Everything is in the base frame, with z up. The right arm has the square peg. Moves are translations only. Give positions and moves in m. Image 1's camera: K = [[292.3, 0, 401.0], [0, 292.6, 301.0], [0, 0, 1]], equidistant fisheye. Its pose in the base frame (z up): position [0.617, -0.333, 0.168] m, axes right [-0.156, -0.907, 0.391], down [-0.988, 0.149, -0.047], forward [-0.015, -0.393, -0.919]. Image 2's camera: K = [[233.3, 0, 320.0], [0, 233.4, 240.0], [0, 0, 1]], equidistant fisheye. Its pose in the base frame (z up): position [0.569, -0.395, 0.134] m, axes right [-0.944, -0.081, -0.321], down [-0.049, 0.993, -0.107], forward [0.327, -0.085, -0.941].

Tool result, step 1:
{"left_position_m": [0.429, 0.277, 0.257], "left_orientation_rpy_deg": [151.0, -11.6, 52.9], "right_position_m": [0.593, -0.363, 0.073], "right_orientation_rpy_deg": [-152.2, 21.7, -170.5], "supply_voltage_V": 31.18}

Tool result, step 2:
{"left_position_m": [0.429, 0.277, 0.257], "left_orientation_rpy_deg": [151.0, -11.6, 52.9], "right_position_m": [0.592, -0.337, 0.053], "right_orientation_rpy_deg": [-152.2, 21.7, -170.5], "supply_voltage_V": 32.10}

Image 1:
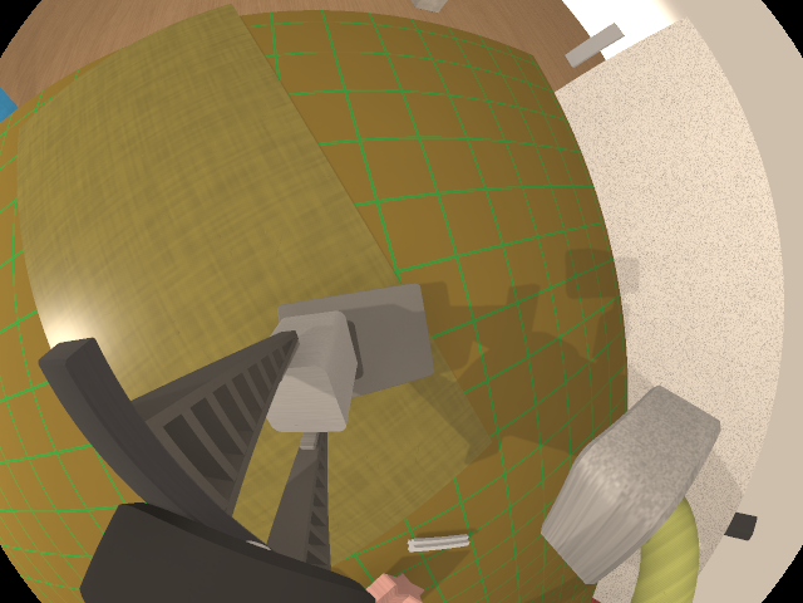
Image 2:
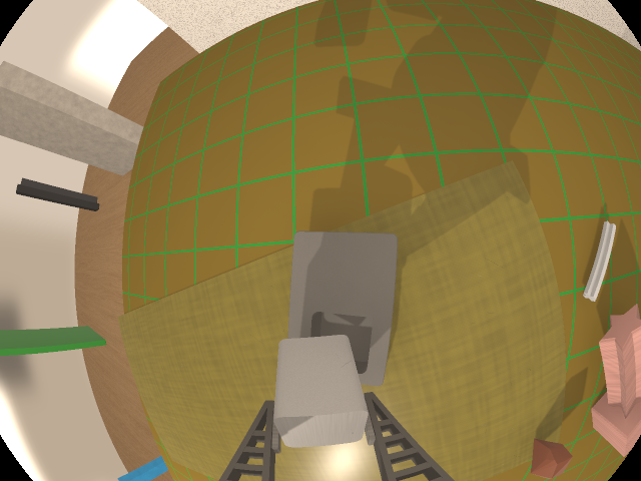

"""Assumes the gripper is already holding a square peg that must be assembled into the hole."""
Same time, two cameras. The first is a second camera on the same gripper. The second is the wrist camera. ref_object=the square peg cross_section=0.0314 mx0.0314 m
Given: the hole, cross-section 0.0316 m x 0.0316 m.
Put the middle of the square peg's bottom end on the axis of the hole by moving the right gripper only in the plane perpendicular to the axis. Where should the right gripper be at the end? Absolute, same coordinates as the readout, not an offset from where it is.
[0.584, -0.343, 0.053]
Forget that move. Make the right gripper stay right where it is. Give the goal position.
[0.592, -0.337, 0.053]
